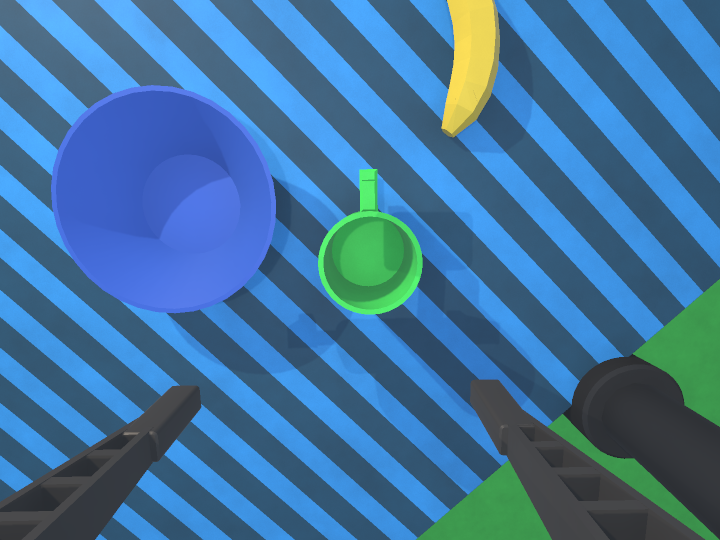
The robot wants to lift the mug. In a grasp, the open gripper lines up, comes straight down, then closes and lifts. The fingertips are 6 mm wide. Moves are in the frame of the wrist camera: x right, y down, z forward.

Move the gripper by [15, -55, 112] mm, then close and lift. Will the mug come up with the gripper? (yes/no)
no

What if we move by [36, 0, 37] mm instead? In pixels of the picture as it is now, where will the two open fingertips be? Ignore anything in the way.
[316, 369] and [526, 364]

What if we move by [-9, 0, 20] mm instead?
[199, 380] and [433, 375]

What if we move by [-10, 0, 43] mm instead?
[217, 365] and [420, 361]

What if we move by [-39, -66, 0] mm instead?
[89, 205] and [357, 199]

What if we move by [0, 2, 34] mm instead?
[233, 374] and [447, 370]

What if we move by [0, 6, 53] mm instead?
[246, 372] and [438, 368]

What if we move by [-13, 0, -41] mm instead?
[75, 454] and [465, 446]

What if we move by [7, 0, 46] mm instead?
[256, 364] and [456, 360]
